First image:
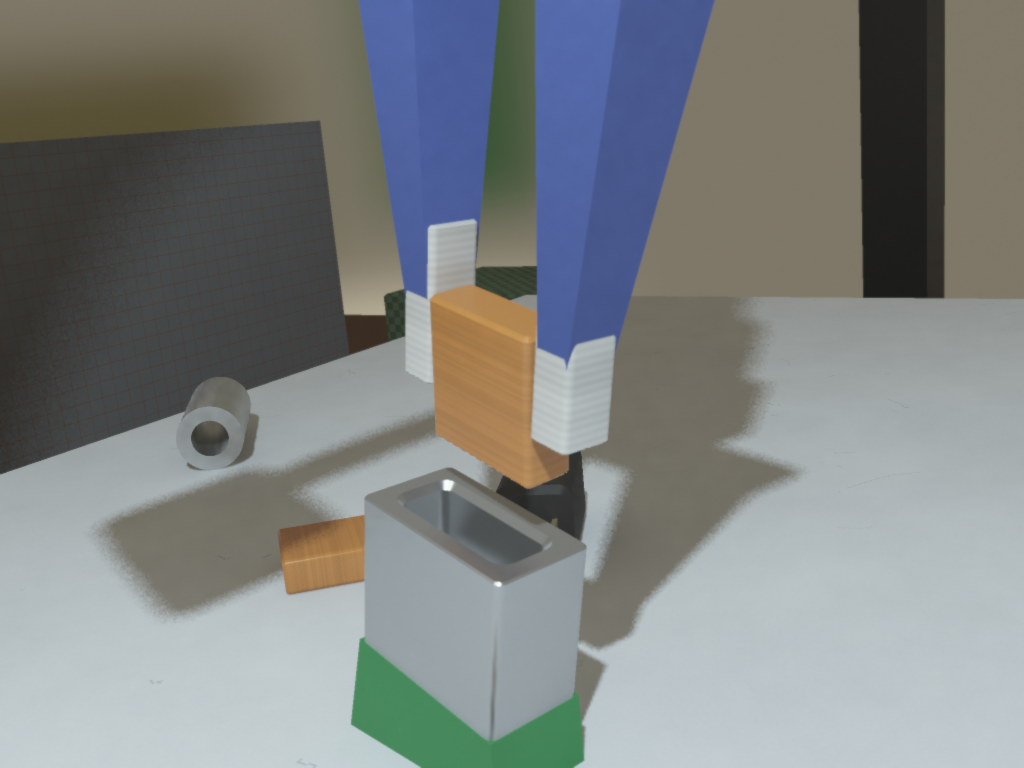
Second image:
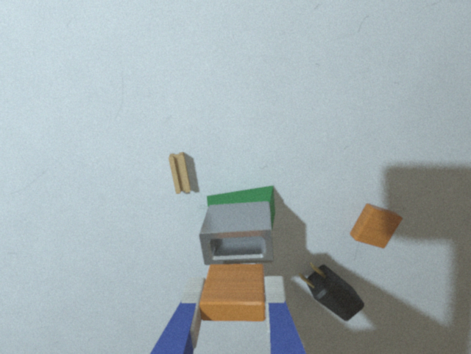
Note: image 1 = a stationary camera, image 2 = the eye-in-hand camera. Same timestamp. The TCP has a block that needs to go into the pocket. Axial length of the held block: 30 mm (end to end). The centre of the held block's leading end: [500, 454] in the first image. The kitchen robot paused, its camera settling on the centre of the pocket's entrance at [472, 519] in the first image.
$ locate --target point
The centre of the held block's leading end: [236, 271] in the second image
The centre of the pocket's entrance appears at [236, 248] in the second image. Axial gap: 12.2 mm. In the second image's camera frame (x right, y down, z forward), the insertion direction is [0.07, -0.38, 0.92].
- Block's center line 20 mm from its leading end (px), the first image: [498, 360]
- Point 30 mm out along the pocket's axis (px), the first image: [478, 377]
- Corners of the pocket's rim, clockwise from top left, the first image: [399, 498], [446, 481], [549, 542], [501, 562]
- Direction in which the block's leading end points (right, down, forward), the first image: [0.01, 0.91, 0.42]
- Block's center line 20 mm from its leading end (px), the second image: [234, 297]
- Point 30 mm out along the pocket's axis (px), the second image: [232, 285]
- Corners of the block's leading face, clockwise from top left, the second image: [210, 264], [262, 264], [262, 278], [212, 278]
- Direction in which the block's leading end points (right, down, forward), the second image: [0.07, -0.30, 0.95]
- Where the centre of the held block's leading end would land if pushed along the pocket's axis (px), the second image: [238, 257]
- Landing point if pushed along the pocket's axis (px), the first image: [497, 509]
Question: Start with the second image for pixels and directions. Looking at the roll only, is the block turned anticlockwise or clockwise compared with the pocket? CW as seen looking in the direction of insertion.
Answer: Clockwise
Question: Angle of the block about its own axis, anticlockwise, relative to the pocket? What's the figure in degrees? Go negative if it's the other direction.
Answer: -3
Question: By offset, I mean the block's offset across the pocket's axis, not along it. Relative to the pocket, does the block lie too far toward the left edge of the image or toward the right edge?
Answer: It lies too far toward the right edge.
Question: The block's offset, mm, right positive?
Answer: 2 mm
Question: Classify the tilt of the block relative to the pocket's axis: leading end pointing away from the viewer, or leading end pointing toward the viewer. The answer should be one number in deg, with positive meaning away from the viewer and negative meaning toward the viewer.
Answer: 4
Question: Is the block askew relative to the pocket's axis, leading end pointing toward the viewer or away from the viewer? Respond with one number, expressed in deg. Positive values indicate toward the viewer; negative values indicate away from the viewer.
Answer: -4
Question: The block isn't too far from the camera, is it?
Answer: Yes, it is.
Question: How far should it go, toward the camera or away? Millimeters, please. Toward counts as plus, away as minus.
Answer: +7 mm
